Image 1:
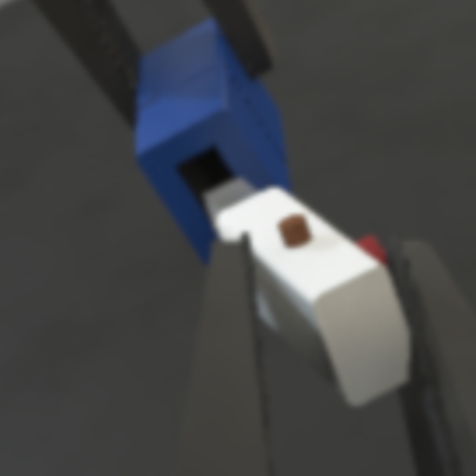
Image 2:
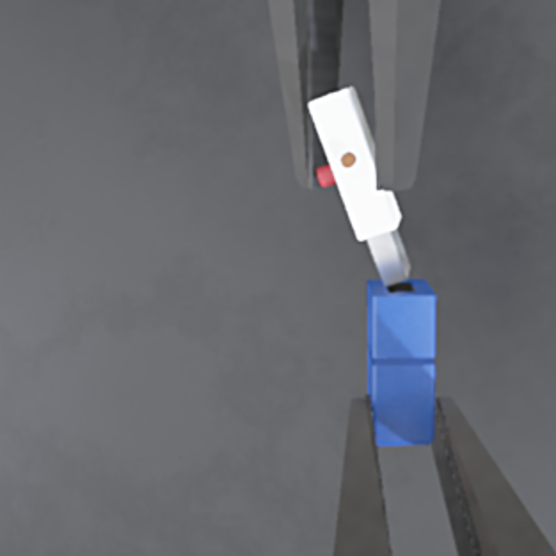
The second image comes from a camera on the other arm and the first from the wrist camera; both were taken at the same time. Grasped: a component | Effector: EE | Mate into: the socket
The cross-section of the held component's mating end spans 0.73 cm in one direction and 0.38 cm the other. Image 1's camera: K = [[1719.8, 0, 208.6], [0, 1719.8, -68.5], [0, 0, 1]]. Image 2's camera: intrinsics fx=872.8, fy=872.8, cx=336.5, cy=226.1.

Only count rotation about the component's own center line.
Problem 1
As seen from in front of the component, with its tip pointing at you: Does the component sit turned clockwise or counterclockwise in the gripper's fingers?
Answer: Clockwise
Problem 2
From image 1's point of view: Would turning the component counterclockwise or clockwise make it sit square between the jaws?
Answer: Clockwise
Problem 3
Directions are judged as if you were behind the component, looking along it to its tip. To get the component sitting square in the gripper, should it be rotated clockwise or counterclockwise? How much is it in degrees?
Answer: 22° clockwise
